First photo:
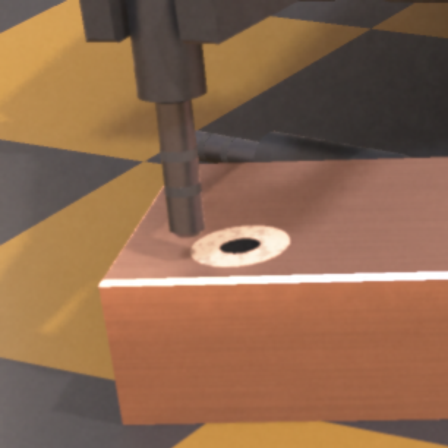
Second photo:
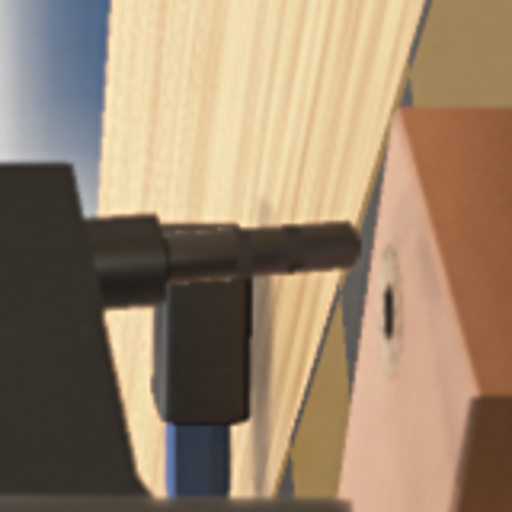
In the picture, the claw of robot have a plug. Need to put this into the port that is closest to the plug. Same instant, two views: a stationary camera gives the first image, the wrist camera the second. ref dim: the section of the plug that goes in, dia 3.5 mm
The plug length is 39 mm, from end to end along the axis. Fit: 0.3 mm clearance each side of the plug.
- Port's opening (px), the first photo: (240, 246)
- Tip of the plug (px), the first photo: (187, 234)
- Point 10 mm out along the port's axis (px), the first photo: (225, 151)
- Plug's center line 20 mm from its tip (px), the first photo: (165, 31)
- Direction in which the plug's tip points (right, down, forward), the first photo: [0.04, 0.93, 0.36]
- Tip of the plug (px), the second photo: (356, 244)
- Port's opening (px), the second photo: (389, 312)
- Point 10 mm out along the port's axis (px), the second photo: (247, 312)
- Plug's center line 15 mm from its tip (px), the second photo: (144, 260)
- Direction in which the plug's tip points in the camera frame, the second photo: [0.99, -0.08, 0.07]
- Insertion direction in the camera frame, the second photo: [1.00, 0.00, 0.00]
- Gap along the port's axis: 2.4 mm
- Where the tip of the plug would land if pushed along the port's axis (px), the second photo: (391, 244)
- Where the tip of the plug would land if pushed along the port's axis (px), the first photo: (191, 256)
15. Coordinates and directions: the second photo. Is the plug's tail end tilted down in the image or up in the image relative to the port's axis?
Down
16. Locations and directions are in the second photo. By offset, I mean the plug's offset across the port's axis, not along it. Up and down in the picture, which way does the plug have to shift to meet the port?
Down
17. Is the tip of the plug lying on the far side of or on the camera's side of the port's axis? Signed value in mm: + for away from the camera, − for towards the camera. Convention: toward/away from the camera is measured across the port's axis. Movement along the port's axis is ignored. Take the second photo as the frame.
-0.9
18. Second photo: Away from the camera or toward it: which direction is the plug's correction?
Away from the camera.
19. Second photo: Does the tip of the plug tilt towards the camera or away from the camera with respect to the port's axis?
Away
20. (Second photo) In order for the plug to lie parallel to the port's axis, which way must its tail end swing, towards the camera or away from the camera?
Away
